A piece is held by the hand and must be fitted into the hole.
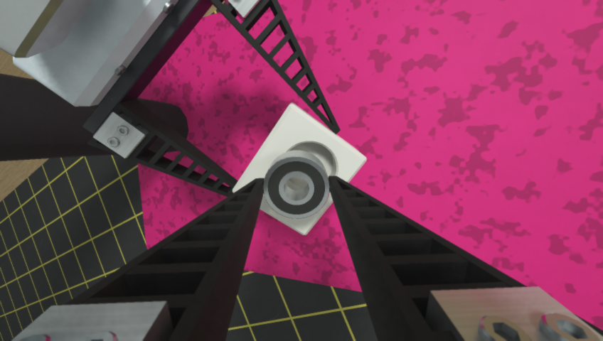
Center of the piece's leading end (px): [297, 179]
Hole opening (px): [309, 170]
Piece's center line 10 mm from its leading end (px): [296, 187]
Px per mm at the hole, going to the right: 1.8
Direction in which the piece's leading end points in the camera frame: [0.01, -0.29, 0.96]
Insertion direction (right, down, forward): [-0.03, -0.30, 0.95]
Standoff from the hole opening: 14 mm
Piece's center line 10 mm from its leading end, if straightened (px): [297, 187]
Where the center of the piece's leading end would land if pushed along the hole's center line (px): [296, 171]
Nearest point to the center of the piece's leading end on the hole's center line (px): [310, 178]
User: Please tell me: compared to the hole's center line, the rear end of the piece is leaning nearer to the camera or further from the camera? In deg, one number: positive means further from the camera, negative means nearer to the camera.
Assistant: -1
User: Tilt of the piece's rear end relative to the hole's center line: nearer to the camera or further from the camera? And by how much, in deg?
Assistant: 1° nearer
